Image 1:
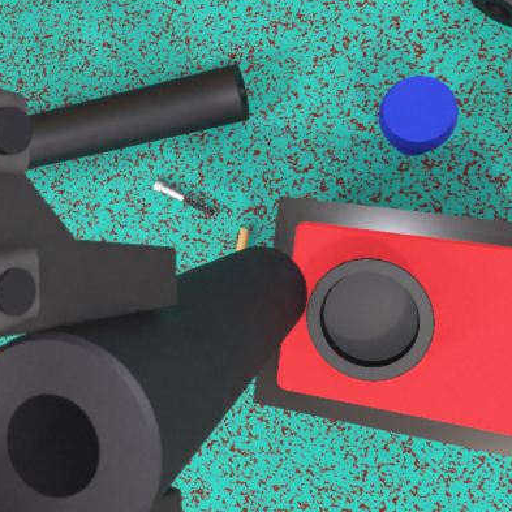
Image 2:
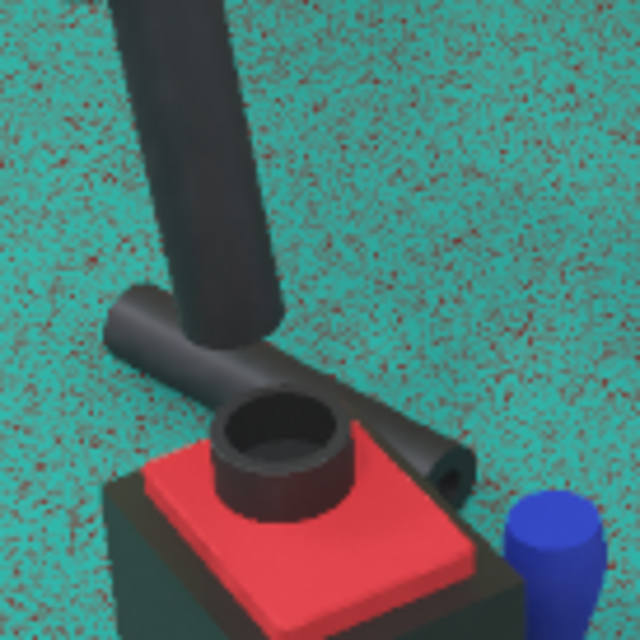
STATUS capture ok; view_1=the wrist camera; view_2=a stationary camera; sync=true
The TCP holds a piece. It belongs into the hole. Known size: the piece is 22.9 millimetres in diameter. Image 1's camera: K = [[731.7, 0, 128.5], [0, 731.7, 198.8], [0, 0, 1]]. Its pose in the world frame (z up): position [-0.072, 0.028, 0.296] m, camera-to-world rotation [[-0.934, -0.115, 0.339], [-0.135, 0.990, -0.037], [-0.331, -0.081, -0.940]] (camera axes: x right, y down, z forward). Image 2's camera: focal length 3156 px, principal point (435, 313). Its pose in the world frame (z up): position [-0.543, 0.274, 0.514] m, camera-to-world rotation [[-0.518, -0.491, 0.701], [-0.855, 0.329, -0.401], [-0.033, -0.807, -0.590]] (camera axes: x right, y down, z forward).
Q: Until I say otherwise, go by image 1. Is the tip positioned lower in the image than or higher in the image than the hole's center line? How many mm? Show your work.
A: Tip at (260, 292), hole at (368, 319)
Gap along the axis ≈ 12.0 mm
Pushed straight in, it lands at (267, 290)
Its miss has a component of 27.1 px up in the image
Scale that way ≈ 3.95 px/mm
Offset = 27.1 / 3.95 = 6.9 mm
Answer: Higher, 6.9 mm
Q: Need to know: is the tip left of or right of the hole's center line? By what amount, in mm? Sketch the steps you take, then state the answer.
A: Tip at (260, 292), hole at (368, 319)
Gap along the axis ≈ 12.0 mm
Pushed straight in, it lands at (267, 290)
Its miss has a component of 100.3 px left
Scale that way ≈ 4.02 px/mm
Offset = 100.3 / 4.02 = 25.0 mm
Answer: Left, 25.0 mm
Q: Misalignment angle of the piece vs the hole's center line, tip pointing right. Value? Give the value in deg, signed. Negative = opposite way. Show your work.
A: Tip at (260, 292)
50 mm back along its center line: (209, 329)
If it were straight, that would be at (215, 302)
The difference has a component of 6.8 px left
At about 5.39 px/mm, that's 6.8 / 5.39 = 1.3 mm
Its rear end leans asin(1.3 / 50) = 1° that way, so its tip points right
Answer: +1
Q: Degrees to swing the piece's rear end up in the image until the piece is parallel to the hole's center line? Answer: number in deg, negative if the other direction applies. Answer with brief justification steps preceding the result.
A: Tip at (260, 292)
50 mm back along its center line: (209, 329)
If it were straight, that would be at (215, 302)
The difference has a component of 27.1 px down in the image
At about 5.55 px/mm, that's 27.1 / 5.55 = 4.9 mm
Its rear end leans asin(4.9 / 50) = 6° that way, so its tip points up in the image
Answer: +6
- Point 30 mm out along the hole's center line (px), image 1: (365, 329)
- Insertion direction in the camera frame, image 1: [0.33, 0.08, 0.94]
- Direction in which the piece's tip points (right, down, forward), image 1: [0.35, -0.02, 0.94]
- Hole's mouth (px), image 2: (280, 426)
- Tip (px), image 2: (232, 316)
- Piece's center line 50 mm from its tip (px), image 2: (192, 128)
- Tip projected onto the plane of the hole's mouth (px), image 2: (236, 361)
